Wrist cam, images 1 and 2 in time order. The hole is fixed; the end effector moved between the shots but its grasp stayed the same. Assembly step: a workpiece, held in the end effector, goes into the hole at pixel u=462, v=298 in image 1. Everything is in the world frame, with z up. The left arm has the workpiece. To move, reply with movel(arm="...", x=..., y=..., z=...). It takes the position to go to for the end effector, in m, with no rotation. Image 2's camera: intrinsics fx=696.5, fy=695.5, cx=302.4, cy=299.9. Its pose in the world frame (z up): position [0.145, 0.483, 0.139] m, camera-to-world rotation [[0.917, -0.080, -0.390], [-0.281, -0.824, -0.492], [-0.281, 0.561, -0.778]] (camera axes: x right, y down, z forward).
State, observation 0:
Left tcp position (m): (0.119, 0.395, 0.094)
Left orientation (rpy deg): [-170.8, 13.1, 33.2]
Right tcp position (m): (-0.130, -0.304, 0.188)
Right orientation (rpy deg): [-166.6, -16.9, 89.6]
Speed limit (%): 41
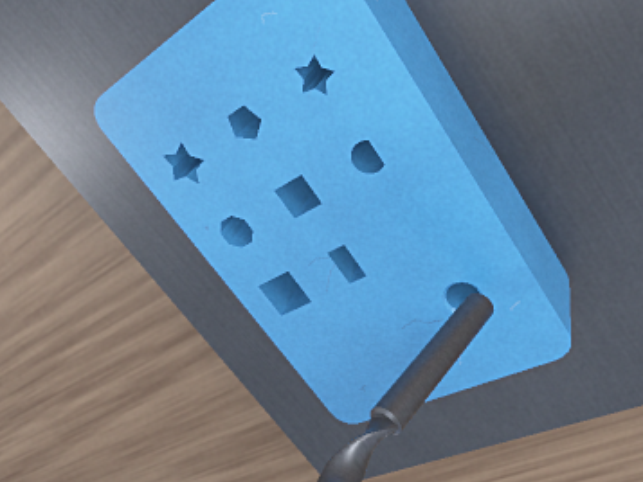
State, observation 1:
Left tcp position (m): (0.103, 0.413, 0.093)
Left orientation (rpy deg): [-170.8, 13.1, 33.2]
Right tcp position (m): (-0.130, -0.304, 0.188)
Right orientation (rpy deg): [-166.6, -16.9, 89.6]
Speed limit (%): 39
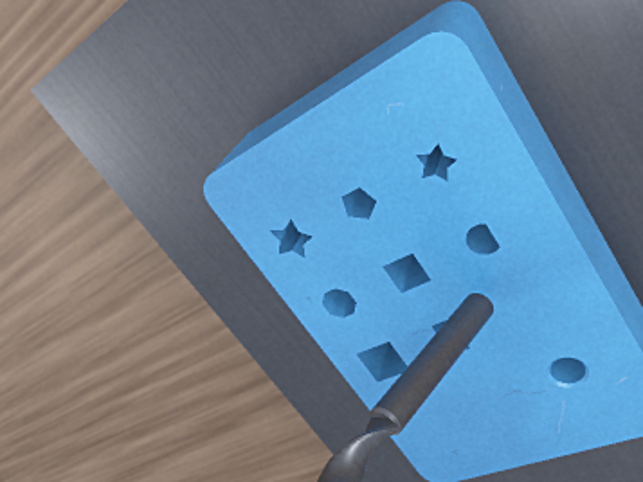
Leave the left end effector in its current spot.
movel(arm="left", x=0.103, y=0.413, z=0.093)

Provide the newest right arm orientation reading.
[-166.6, -16.9, 89.6]
